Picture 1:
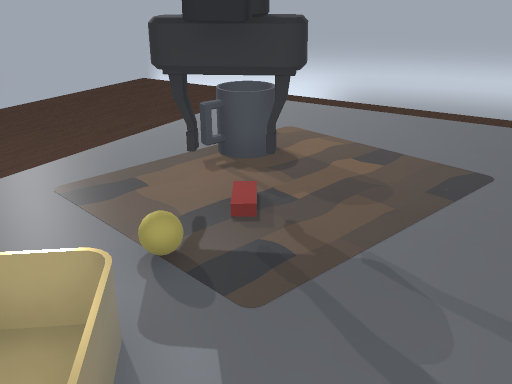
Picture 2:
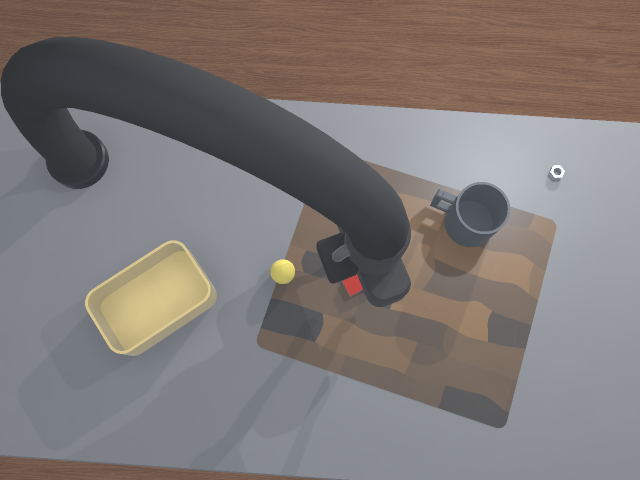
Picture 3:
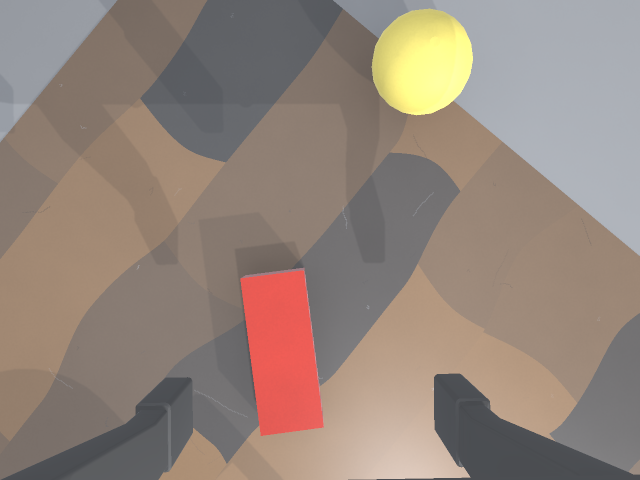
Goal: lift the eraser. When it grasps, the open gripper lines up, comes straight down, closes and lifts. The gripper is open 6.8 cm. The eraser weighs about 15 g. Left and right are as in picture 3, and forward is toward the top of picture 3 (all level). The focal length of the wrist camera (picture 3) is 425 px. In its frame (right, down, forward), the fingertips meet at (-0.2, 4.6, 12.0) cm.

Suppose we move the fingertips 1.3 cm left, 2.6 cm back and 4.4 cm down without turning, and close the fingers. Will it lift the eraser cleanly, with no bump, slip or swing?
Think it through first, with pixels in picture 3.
Open fingertips: (191, 426) and (366, 424)
Their height above the table: 1.0 cm
Way in: clear.
The fingers overlap it by 0.3 cm from their tips.
Width at the pads: 2.4 cm
Once gripped, the pads press on it head-on.
Weight: about 15 g
Center of mass: (283, 348), 2.7 cm horizontally from the middle of where it's gripped
The pads can hold that.
Answer: Yes.

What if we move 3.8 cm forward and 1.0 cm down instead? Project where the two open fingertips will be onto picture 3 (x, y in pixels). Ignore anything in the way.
(201, 266) and (425, 264)

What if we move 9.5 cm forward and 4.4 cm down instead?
(224, 113) and (401, 112)
